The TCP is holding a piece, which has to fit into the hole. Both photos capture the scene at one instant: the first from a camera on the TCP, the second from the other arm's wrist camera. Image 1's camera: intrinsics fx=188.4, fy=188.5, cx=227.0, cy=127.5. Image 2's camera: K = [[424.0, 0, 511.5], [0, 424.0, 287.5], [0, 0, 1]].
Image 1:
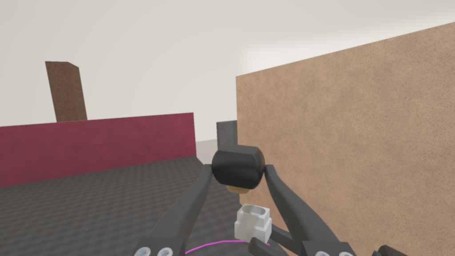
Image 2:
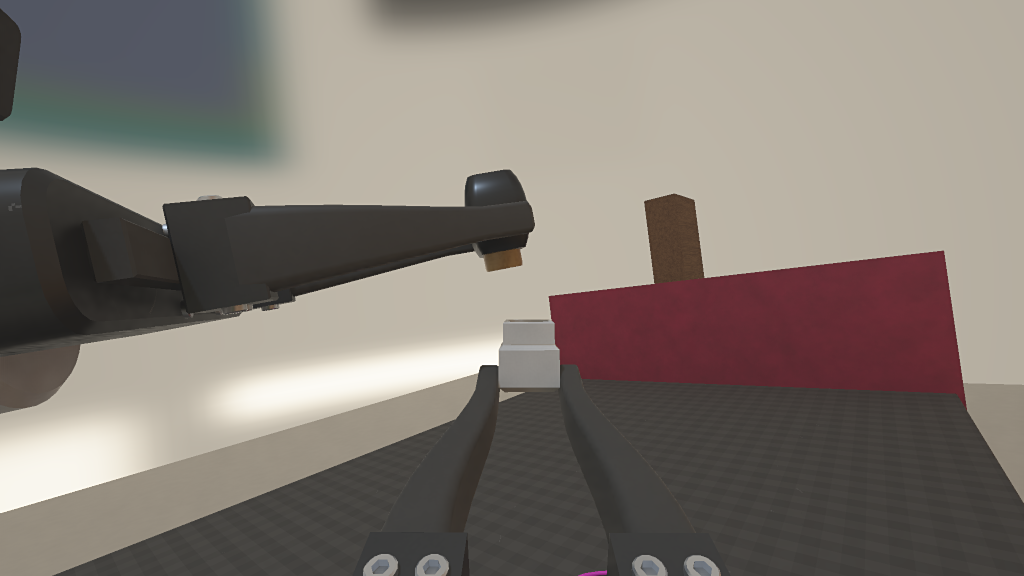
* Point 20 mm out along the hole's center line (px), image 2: [527, 267]
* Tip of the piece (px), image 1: [238, 188]
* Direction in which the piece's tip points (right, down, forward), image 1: [0.01, 0.96, 0.26]
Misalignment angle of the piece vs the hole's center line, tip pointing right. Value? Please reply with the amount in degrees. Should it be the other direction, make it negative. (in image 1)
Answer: 0
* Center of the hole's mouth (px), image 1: [253, 210]
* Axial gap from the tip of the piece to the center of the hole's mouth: 20.2 mm
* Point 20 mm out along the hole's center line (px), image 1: [253, 187]
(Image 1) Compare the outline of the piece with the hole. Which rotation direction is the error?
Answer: Counterclockwise
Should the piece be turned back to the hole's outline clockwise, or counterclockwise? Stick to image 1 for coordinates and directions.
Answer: clockwise
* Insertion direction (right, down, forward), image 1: [0.00, 1.00, 0.07]
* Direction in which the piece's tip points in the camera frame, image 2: [0.19, 0.98, 0.04]
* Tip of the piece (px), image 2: [504, 268]
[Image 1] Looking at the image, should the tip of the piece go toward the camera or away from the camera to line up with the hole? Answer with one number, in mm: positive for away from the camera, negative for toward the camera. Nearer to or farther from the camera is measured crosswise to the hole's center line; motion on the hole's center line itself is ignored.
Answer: 4.8
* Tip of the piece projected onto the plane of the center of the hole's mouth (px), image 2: [504, 319]
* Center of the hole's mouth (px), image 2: [528, 320]
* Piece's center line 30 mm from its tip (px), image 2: [489, 194]
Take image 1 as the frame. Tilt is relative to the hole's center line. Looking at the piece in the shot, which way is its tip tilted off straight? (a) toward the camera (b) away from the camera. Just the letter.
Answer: b
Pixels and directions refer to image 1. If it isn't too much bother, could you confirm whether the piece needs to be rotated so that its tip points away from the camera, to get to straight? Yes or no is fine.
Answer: No
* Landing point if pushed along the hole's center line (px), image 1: [238, 212]
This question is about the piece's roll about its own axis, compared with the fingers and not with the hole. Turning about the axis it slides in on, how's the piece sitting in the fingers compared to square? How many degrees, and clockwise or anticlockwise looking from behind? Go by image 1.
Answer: 17 degrees clockwise
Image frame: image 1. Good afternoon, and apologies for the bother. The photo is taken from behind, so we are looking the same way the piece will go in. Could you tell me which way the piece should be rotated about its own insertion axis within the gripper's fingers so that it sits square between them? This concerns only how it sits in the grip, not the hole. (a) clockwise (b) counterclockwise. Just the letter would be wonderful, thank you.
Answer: b
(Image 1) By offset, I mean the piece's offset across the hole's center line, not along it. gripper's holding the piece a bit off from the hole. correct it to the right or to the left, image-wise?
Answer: to the right
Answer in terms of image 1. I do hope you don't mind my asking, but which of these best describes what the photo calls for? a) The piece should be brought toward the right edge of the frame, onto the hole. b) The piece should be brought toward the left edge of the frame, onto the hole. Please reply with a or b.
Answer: a
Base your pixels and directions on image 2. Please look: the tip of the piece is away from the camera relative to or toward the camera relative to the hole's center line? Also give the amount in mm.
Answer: Away, 10.4 mm
